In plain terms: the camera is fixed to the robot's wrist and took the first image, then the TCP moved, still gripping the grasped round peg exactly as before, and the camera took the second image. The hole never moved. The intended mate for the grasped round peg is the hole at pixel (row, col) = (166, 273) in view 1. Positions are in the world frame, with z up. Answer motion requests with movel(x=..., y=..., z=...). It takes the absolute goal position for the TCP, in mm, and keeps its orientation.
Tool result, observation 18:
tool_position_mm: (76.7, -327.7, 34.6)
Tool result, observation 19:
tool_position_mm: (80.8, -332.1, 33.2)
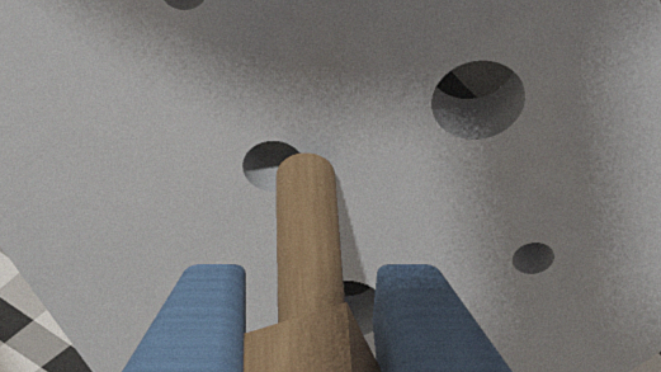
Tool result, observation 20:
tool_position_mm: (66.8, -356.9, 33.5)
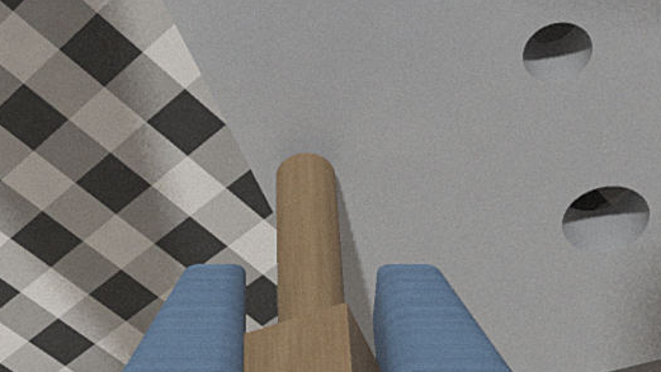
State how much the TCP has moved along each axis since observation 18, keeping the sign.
(-9.9, -29.2, -1.1)
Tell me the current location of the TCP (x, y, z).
(66.8, -356.9, 33.5)
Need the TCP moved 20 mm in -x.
movel(x=46.8, y=-356.9, z=33.5)
